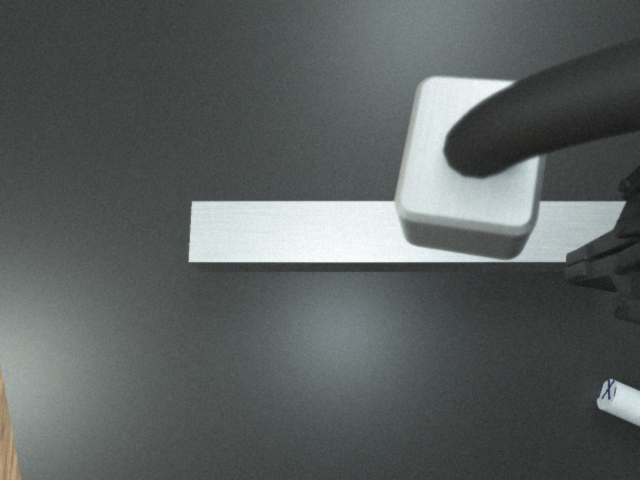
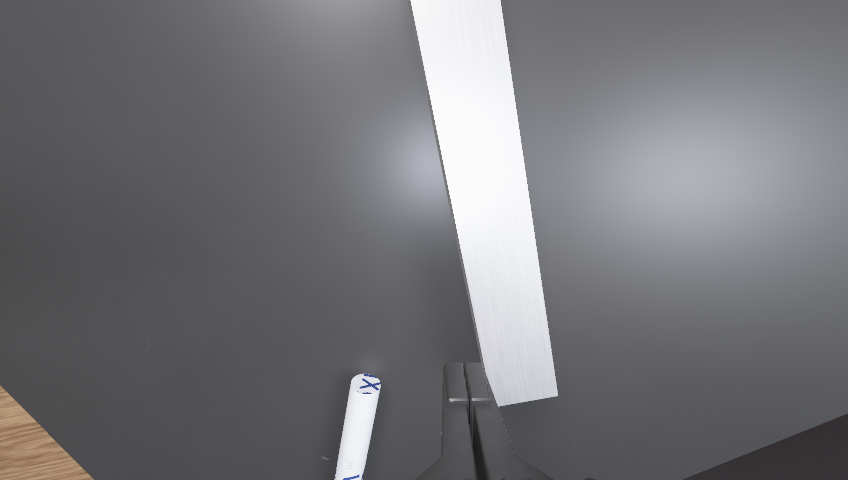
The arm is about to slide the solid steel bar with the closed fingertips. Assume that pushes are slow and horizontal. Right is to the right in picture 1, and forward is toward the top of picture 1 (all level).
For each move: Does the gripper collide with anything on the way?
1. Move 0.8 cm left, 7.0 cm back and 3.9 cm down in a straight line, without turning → No.
